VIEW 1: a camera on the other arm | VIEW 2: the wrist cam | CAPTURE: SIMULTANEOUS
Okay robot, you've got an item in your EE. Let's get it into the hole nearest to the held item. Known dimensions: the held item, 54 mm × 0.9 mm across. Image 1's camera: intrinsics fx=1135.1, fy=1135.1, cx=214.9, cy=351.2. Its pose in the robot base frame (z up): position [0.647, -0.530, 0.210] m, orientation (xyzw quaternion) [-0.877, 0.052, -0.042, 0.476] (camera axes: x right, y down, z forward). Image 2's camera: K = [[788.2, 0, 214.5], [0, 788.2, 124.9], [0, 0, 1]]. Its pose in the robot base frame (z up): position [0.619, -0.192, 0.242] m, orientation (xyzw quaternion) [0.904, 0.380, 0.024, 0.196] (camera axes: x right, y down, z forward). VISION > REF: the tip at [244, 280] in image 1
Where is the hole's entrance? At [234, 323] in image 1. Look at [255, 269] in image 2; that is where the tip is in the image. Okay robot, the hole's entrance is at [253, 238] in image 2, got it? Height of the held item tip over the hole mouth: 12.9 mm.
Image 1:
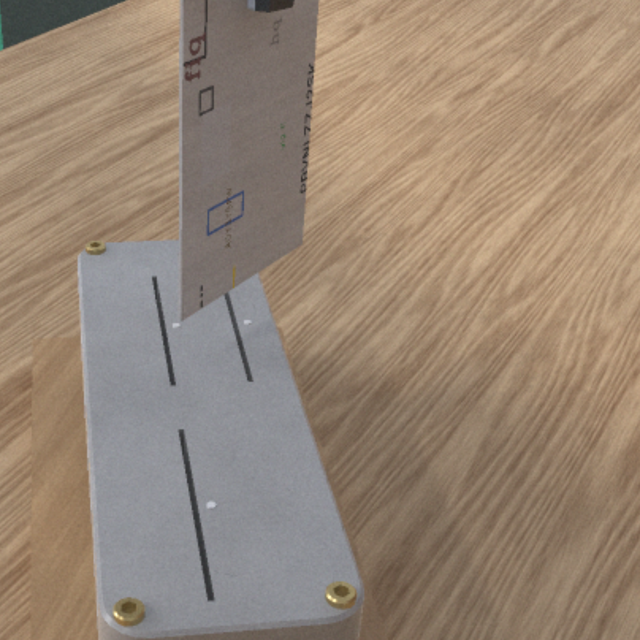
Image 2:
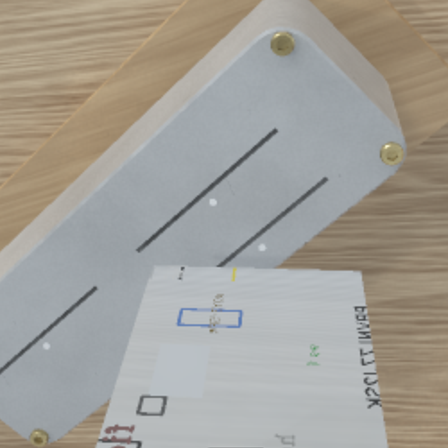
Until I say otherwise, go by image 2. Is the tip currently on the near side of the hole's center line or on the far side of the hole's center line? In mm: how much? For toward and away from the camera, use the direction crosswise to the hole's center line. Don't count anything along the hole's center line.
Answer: 1 mm to the far side
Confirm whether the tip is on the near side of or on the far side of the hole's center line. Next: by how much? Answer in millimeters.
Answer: 1 mm to the far side
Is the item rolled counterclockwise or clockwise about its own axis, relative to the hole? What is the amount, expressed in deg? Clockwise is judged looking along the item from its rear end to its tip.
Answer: 44° clockwise
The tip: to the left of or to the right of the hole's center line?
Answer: right
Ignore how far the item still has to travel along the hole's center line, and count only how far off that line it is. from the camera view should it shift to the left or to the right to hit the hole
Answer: to the left
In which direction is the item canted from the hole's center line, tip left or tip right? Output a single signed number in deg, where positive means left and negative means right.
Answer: +1
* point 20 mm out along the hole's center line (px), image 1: [237, 256]
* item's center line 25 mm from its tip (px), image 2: [250, 326]
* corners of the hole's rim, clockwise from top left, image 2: [186, 291], [322, 178], [326, 182], [189, 294]
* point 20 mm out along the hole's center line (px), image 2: [248, 279]
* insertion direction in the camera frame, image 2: [0.10, -0.37, 0.92]
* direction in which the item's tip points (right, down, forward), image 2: [0.09, -0.36, 0.93]
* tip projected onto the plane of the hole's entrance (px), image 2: [258, 244]
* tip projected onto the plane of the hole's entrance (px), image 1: [242, 323]
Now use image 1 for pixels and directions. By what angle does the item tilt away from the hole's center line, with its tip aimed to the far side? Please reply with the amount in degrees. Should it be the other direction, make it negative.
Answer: -1
